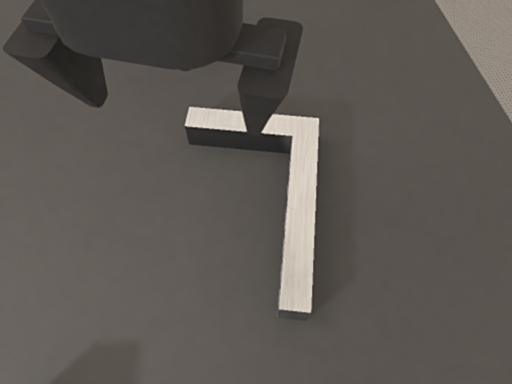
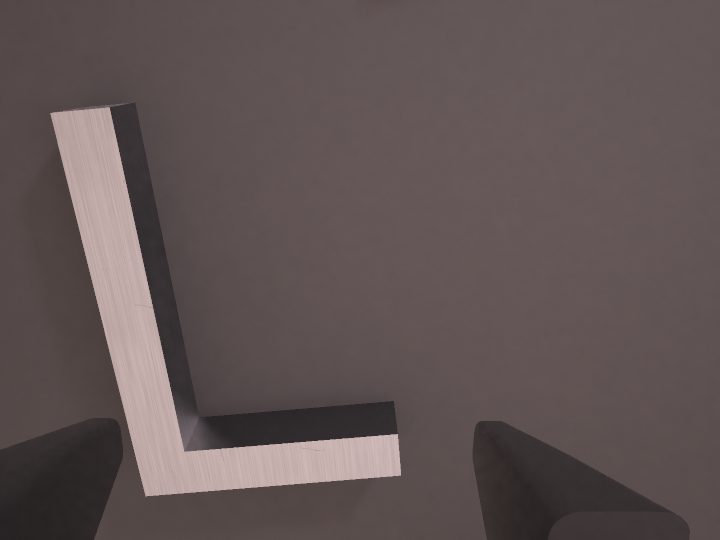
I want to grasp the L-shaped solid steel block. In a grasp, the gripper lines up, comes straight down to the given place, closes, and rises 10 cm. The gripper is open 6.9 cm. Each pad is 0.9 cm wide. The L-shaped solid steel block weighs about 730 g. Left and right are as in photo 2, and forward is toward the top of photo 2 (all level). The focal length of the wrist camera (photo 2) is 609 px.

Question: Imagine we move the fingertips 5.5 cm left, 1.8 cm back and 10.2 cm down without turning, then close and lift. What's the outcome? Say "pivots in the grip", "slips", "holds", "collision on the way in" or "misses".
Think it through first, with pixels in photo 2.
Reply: Open fingertips: [77, 318] and [268, 320]
Their height above the table: 1.1 cm
Way in: clear.
The fingers overlap it by 1.2 cm from their tips.
Width at the pads: 1.8 cm
Once gripped, the pads press on it head-on.
Weight: about 730 g
Center of mass: [199, 361], 2.5 cm horizontally from the middle of where it's gripped
The pads can hold that.
Answer: holds
